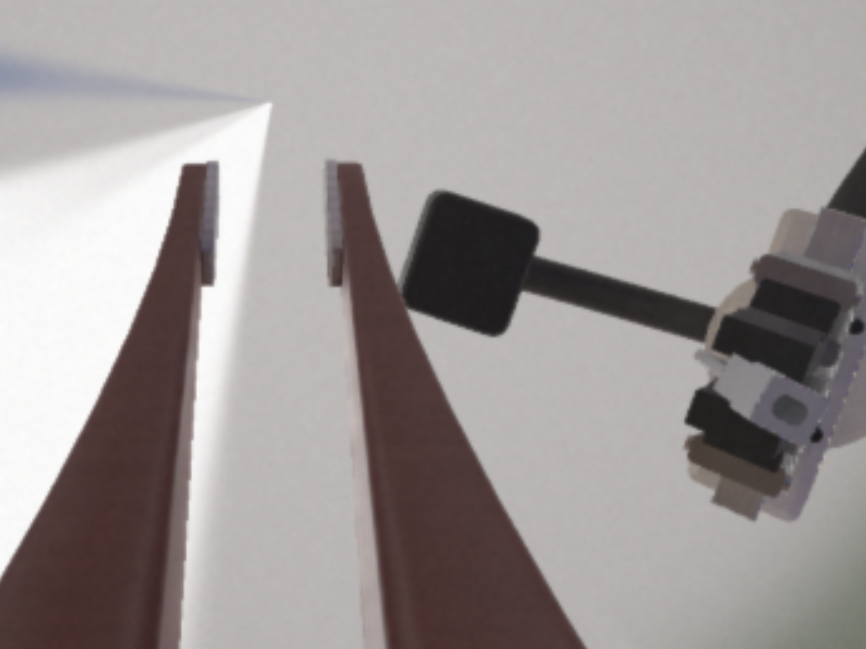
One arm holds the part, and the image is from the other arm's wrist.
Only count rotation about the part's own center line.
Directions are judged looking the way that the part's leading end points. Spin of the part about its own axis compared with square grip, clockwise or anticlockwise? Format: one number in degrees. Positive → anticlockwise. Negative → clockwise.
+9

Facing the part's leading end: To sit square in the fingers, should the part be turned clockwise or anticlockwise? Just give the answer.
anticlockwise

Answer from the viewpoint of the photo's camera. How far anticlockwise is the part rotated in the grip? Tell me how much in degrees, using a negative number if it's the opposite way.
-9
